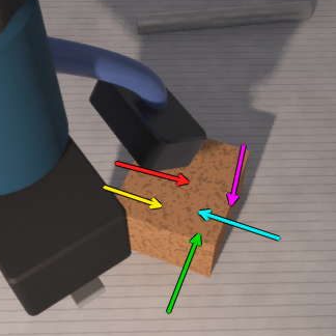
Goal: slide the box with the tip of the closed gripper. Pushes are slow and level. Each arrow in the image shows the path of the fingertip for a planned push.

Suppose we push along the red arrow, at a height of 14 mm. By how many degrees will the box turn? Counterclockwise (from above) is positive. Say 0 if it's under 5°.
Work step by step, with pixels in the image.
The push goes from (116, 163) to (186, 181).
In the image, it goes mostly right.
The center of mass is at (181, 198). Projected to the push's height, it's at (181, 207).
The push's line passes above the center of mass.
Pushing right, above the center of mass, turns it clockwise.
Answer: -32
